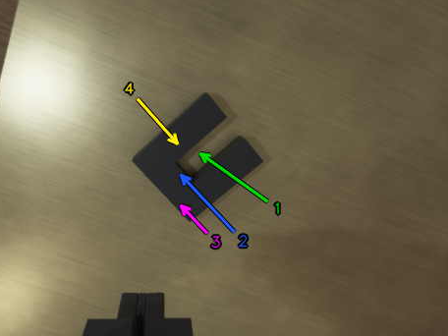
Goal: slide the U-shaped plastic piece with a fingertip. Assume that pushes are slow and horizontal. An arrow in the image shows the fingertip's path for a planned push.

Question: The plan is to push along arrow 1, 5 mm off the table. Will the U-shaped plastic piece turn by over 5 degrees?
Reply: Yes.
